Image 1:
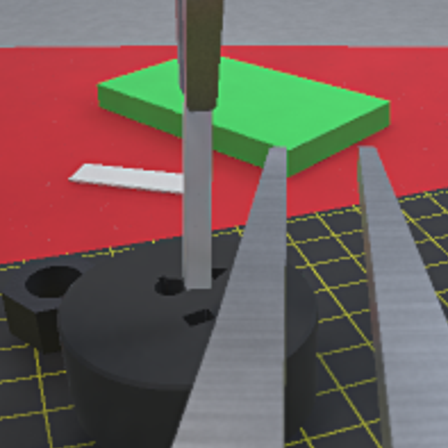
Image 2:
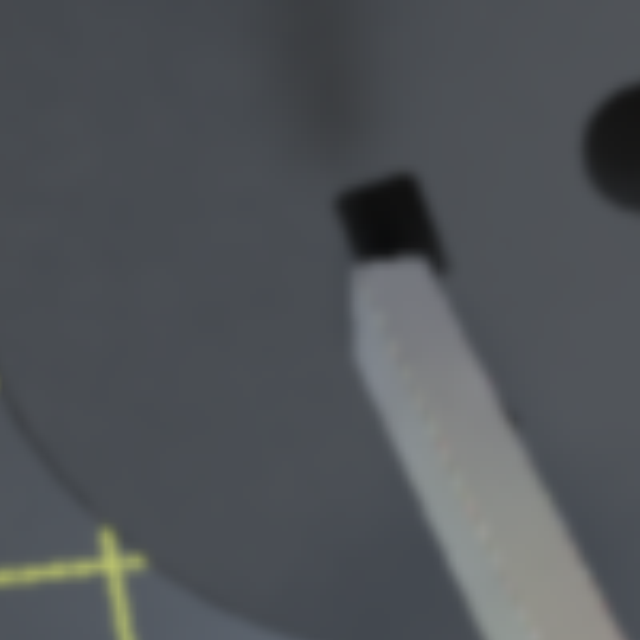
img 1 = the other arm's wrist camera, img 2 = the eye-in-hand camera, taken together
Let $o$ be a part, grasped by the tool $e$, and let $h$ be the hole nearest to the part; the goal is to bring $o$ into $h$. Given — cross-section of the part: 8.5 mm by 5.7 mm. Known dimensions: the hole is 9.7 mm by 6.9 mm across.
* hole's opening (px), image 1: (198, 317)
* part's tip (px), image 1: (197, 285)
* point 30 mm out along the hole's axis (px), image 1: (192, 239)
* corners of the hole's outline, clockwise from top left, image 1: (181, 316), (206, 307), (216, 317), (190, 326)
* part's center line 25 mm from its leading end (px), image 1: (197, 211)
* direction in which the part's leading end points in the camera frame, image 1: [-0.03, 0.99, 0.15]
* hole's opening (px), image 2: (392, 235)
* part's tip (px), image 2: (390, 310)
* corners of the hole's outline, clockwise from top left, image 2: (330, 196), (413, 168), (453, 273), (372, 301)
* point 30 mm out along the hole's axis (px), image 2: (410, 406)
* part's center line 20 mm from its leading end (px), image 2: (458, 448)
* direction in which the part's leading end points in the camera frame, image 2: [-0.30, -0.56, 0.77]
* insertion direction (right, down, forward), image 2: [-0.10, -0.50, 0.86]
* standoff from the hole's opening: 1.30 cm
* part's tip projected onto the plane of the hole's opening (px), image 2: (383, 240)
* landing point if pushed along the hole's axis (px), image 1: (200, 318)

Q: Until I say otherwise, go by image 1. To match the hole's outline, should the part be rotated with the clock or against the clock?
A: against

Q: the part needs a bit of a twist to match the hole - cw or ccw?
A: ccw

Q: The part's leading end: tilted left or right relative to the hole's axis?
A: left

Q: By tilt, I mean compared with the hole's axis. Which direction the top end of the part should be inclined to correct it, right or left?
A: It should be inclined to the left.

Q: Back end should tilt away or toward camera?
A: toward

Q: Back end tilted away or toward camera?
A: away

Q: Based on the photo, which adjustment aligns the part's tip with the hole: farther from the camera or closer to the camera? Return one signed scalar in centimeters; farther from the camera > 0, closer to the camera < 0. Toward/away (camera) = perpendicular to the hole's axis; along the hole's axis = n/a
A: +0.07

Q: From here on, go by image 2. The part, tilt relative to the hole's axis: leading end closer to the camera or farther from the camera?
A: closer

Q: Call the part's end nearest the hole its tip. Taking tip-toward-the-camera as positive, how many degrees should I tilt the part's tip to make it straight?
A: -6.0 degrees
